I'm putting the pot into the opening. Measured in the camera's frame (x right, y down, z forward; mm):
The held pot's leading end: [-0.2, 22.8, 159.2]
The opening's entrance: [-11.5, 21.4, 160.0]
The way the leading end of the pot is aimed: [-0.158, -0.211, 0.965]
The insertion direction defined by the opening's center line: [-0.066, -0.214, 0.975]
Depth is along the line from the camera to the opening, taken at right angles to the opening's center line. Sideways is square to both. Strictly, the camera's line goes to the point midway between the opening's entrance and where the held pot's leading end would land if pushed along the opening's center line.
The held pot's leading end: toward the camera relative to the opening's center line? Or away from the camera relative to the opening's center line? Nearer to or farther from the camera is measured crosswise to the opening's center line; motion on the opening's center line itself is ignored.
Away
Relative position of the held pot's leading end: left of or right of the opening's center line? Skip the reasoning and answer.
Right
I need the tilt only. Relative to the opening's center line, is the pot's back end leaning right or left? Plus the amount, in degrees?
Right, 5°
